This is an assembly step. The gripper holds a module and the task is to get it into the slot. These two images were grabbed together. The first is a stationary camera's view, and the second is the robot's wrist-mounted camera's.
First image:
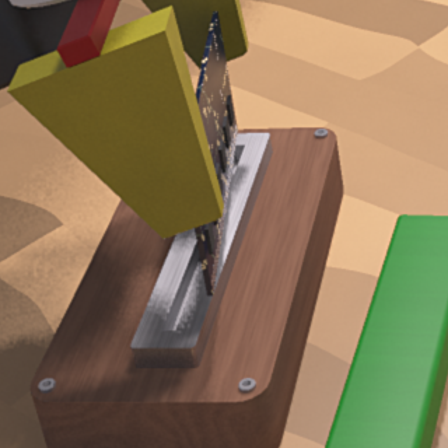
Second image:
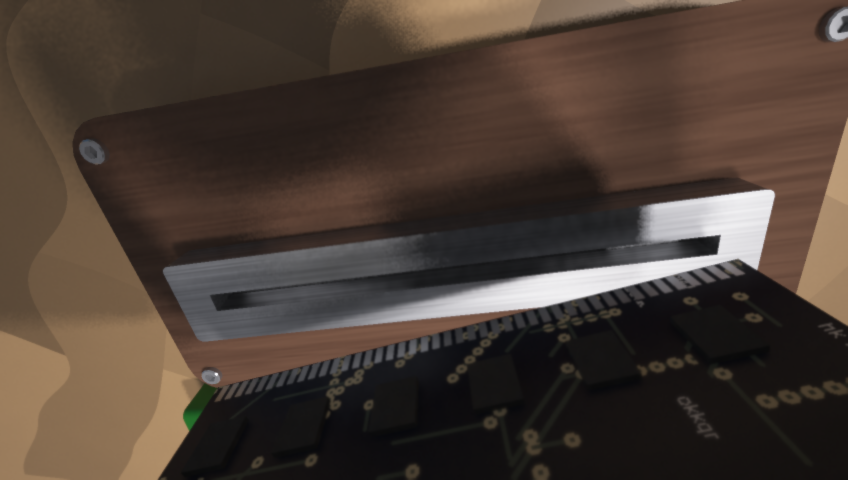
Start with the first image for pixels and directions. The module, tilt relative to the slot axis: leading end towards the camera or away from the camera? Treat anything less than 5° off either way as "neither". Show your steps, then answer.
If it were straight, the module would be seen about 57° from end-on
It's seen about 59° from end-on
Its back end leans 59 - 57 = 2° away from the camera, so its leading end points towards the camera
So: neither

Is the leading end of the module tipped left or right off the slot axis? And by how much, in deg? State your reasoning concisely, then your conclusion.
Leading end at (224, 205)
30 mm back along its center line: (208, 116)
If it were straight, that would be at (207, 118)
The difference has a component of 1.4 px right
At about 3.54 px/mm, that's 1.4 / 3.54 = 0.4 mm
Its back end leans asin(0.4 / 30) = 1° that way, so its leading end points left
So: 1° left

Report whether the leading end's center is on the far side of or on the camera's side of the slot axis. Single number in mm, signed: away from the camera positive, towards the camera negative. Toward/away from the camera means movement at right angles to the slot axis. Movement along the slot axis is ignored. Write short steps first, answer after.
The first image: leading end at (224, 205), slot at (207, 228)
The second image: leading end at (454, 331), slot at (447, 276)
Let g be the gap along the axis, d the offset away from the first image's camera, and s the offset to the right in the first image
s ≈ 6.1 mm
In the first image it looks 5.6 mm out along the axis: 0.83 g + 0.56 d = 5.6
In the second image it looks 1.1 mm across the axis (right is positive): 0.9 d + 0.44 s = 1.1
Solving: g = 7.9 mm, d = -1.8 mm
So: -1.8

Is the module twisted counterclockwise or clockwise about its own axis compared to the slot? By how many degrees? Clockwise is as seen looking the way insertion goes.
8° counterclockwise
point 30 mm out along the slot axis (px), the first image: (190, 143)
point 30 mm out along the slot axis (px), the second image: (449, 414)
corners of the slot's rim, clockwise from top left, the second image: (210, 294), (720, 234), (716, 254), (217, 311)
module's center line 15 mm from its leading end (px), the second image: (462, 403)
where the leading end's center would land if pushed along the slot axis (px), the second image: (453, 304)
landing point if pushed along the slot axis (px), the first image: (228, 227)

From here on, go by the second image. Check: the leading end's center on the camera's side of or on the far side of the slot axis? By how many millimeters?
6.3 mm to the far side
